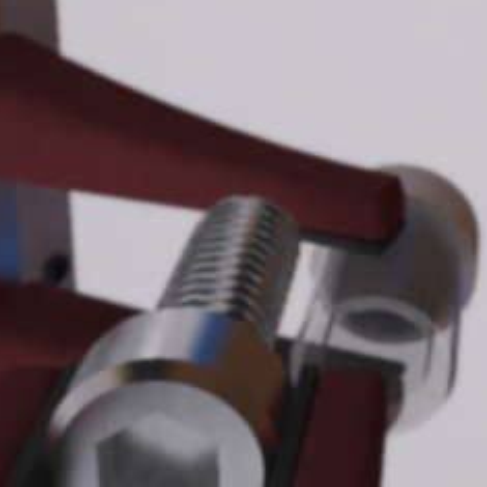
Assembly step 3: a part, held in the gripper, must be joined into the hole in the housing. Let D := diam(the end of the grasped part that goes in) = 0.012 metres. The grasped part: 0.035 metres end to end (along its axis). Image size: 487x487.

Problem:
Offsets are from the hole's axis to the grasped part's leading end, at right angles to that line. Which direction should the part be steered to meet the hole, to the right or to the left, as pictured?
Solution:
It should be steered to the right.

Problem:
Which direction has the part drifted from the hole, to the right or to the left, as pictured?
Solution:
It has drifted to the left.

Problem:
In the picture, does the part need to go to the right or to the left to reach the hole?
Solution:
It needs to go to the right.

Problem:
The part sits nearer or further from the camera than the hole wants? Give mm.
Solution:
Nearer, 11.9 mm.

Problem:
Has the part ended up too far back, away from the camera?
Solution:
No

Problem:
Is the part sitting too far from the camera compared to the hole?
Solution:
No

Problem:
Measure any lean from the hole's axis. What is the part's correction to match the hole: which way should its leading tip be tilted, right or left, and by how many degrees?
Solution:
Right, 1.8 degrees

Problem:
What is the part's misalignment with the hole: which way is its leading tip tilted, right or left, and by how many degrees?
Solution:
Left, 1.8 degrees
